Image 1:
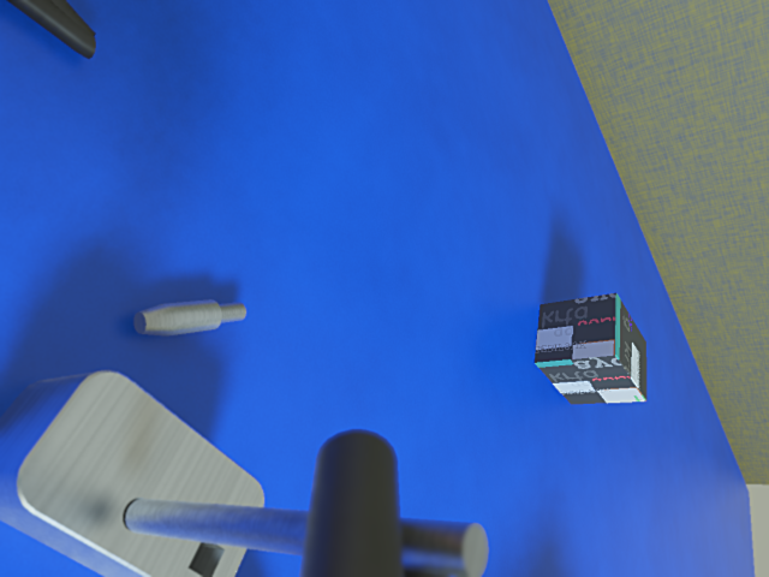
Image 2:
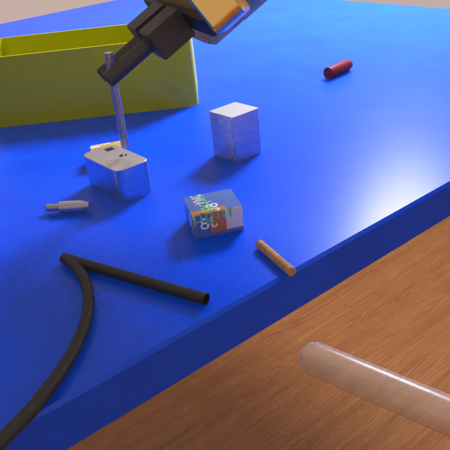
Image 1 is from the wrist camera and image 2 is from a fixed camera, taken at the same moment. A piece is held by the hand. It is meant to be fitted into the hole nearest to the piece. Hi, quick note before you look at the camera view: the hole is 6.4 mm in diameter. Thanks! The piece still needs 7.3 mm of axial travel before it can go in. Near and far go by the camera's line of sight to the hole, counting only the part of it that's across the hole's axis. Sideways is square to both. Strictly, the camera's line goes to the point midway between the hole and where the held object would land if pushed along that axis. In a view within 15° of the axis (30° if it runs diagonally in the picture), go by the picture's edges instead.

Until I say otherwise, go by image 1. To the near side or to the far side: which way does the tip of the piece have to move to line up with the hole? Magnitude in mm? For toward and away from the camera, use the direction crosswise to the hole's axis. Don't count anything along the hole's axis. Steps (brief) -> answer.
Image 1: tip at (141, 515), hole at (137, 514)
Image 2: tip at (125, 146), hole at (122, 155)
Let g be the gap along the axis, d the offset away from image 1's camera, and s the offset downward in image 1
s ≈ 0.2 mm
In image 1 it looks 0.7 mm out along the axis: 0.53 g + 0.85 d = 0.7
In image 2 it looks 6.0 mm out along the axis: 0.94 g + 0.23 d + 0.27 s = 6.0
Solving: g = 7.2 mm, d = -3.7 mm
Final answer: far side, 3.7 mm
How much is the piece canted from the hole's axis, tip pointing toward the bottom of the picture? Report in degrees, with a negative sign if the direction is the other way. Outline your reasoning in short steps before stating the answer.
Tip at (141, 515)
50 mm back along its center line: (339, 536)
If it were straight, that would be at (339, 536)
The difference has a component of 0.0 px toward the top of the picture
At about 7.67 px/mm, that's 0.0 / 7.67 = 0.0 mm
Its rear end leans asin(0.0 / 50) = 0° that way
Final answer: 0
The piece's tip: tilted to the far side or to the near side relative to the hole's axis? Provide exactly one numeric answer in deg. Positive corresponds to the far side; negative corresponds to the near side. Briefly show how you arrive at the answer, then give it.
Tip at (141, 515)
50 mm back along its center line: (339, 536)
If it were straight, that would be at (339, 536)
The difference has a component of 0.0 px to the far side
At about 4.64 px/mm, that's 0.0 / 4.64 = 0.0 mm
Its rear end leans asin(0.0 / 50) = 0° that way
Final answer: 0
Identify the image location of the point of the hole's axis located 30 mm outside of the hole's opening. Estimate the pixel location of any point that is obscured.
(234, 524)
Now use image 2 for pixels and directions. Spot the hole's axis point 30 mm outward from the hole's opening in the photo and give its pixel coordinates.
(116, 118)
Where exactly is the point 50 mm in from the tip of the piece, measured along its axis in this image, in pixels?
(113, 82)
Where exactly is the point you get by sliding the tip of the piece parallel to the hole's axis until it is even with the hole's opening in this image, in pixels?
(126, 155)
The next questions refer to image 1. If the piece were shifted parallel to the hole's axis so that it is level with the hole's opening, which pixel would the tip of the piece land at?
(120, 513)
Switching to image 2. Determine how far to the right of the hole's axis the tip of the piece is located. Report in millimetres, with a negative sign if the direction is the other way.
2.9
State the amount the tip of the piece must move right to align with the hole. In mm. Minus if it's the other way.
-2.9
